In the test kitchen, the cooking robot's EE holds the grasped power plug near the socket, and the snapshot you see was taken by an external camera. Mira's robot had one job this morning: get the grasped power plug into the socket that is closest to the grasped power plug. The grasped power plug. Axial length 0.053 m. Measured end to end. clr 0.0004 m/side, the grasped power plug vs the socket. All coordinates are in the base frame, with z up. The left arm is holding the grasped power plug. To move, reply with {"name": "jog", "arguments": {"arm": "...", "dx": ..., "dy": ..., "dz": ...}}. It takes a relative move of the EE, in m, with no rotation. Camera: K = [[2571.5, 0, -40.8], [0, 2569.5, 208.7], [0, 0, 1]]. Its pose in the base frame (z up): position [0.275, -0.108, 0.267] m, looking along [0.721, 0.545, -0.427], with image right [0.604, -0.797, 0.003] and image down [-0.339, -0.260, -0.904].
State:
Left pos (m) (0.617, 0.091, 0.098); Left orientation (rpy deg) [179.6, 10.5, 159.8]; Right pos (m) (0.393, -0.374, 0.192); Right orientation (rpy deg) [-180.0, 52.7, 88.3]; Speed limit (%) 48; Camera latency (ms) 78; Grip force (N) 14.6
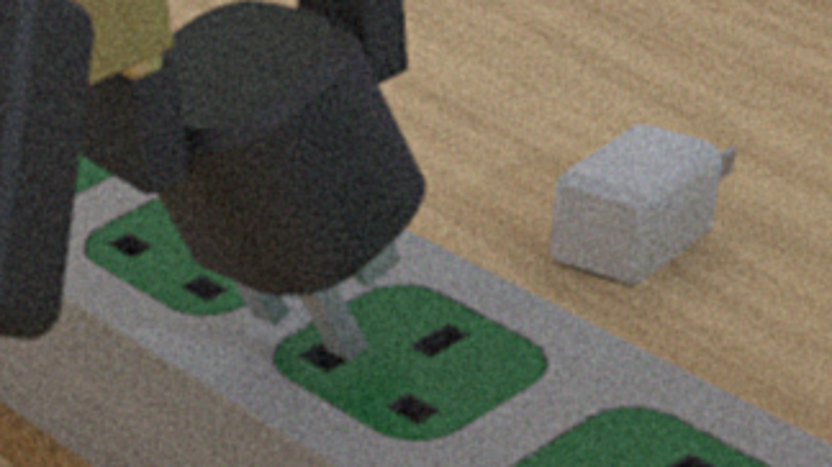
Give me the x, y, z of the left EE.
(0.617, 0.091, 0.098)
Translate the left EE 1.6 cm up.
{"name": "jog", "arguments": {"arm": "left", "dx": 0.000, "dy": 0.000, "dz": 0.016}}
